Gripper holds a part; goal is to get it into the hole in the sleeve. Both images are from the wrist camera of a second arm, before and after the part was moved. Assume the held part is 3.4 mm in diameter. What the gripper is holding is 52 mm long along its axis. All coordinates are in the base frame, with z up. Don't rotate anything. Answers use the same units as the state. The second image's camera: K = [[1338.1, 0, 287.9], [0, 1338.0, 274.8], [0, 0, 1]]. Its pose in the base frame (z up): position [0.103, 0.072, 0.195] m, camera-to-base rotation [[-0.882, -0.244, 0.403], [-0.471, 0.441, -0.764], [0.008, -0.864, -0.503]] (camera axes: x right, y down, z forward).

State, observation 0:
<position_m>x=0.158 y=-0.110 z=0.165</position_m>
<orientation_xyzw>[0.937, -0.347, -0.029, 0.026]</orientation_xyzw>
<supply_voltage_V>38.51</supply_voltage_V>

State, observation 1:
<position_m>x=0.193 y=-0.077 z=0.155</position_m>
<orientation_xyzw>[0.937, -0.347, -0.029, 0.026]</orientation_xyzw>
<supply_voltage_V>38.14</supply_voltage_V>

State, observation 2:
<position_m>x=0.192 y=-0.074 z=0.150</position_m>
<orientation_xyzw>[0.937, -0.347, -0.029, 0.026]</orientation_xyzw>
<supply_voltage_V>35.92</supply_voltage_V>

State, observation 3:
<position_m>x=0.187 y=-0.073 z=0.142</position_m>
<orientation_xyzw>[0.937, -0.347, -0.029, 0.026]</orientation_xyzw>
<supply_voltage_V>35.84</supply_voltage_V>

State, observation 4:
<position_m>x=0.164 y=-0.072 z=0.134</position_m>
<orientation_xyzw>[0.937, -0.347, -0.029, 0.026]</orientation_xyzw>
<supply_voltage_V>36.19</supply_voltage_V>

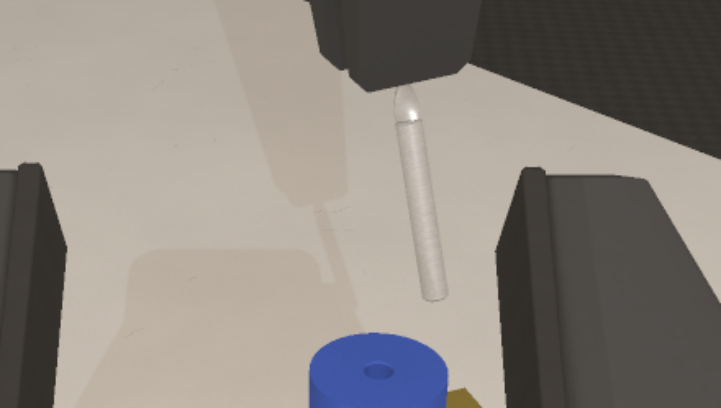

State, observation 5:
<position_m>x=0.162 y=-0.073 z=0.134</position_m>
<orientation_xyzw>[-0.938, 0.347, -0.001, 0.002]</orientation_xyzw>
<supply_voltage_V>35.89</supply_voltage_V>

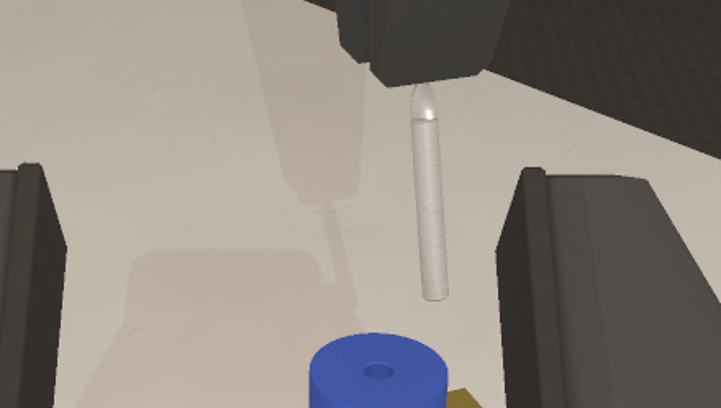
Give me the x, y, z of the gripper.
x=0.162 y=-0.073 z=0.134
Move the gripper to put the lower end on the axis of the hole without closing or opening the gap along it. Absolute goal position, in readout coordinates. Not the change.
x=0.167 y=-0.067 z=0.134
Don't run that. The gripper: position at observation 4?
x=0.164 y=-0.072 z=0.134
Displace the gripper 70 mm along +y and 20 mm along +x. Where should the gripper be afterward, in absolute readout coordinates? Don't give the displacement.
x=0.182 y=-0.003 z=0.134
